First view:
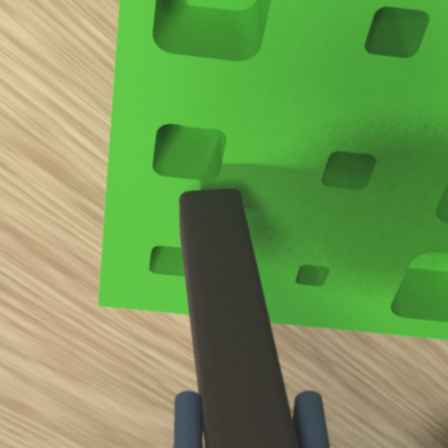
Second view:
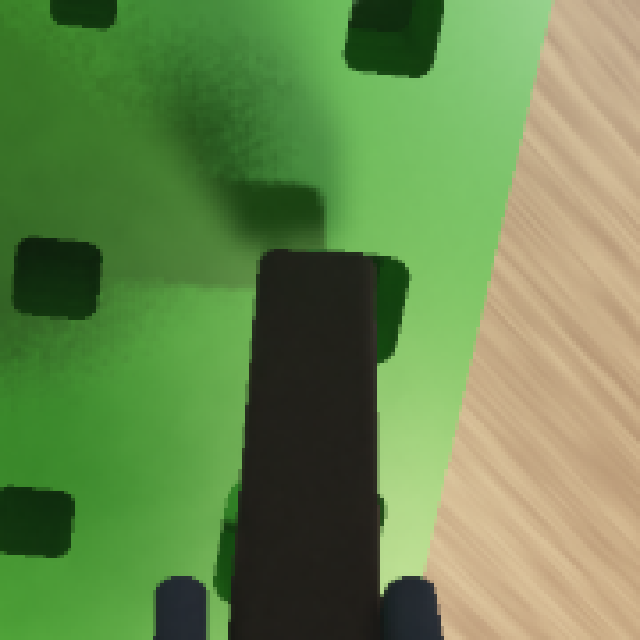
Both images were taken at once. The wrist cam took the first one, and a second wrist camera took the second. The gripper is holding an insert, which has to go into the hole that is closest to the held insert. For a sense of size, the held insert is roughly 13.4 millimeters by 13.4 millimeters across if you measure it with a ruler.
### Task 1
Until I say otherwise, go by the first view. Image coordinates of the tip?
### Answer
(210, 215)

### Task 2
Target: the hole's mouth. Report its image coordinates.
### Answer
(188, 153)

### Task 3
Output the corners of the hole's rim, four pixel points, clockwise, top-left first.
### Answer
(157, 122), (228, 130), (218, 182), (151, 175)

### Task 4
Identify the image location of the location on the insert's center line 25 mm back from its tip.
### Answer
(222, 289)

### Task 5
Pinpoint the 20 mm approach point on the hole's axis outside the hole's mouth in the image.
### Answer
(186, 217)

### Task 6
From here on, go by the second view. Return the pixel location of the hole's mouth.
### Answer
(342, 308)

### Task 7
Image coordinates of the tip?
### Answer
(314, 298)

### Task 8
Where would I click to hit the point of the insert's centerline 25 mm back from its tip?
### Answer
(310, 437)

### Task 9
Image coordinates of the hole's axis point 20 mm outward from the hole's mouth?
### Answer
(362, 384)

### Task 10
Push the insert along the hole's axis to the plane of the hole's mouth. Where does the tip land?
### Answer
(305, 256)

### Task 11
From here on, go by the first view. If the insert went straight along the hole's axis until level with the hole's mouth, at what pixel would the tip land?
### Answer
(210, 177)

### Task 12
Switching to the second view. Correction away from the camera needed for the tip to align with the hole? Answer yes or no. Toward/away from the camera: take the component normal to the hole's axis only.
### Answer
Yes

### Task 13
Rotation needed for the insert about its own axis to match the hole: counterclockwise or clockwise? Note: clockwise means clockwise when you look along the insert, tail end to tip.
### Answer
Clockwise

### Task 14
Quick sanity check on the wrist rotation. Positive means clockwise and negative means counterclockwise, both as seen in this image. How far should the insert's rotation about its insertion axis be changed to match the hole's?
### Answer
7.2°

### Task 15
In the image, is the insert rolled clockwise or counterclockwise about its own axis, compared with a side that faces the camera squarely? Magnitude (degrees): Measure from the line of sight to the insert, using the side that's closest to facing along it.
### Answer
0.7° clockwise

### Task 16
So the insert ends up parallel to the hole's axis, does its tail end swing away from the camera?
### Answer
No

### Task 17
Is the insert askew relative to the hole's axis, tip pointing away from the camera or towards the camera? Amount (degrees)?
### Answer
8.2° towards
